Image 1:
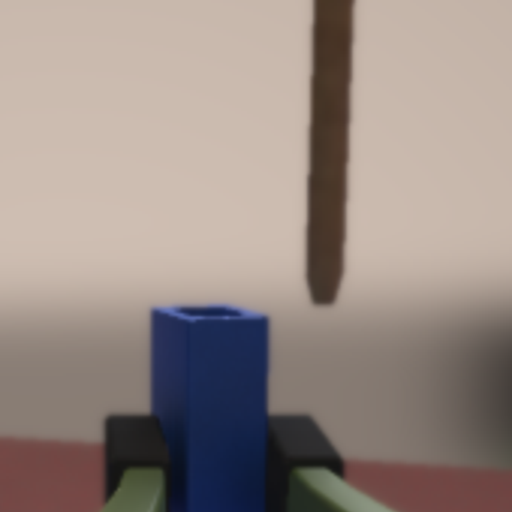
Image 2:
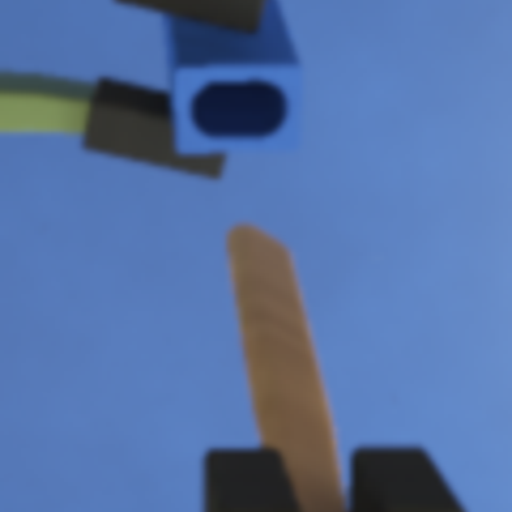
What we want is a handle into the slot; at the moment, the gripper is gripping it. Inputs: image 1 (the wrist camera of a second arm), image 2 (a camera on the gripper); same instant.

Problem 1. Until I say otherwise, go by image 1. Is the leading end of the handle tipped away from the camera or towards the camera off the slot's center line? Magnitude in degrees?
0°
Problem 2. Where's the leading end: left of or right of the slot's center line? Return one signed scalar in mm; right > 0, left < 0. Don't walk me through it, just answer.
+15
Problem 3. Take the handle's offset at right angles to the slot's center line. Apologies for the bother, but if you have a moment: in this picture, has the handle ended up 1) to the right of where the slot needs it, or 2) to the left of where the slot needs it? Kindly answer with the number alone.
1
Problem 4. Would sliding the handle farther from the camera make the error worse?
Yes
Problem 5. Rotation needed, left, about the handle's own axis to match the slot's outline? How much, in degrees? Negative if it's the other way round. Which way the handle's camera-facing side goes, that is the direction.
-33
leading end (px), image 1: (323, 303)
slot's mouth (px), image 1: (208, 311)
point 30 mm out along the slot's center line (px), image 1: (210, 69)
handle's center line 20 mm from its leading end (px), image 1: (329, 150)
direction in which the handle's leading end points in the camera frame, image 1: [0.02, 0.97, 0.24]
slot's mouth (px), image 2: (238, 109)
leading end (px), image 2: (256, 238)
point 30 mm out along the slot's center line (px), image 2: (256, 188)
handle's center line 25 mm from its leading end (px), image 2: (271, 312)
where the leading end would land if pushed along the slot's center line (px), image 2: (256, 237)
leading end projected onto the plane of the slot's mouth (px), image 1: (323, 304)
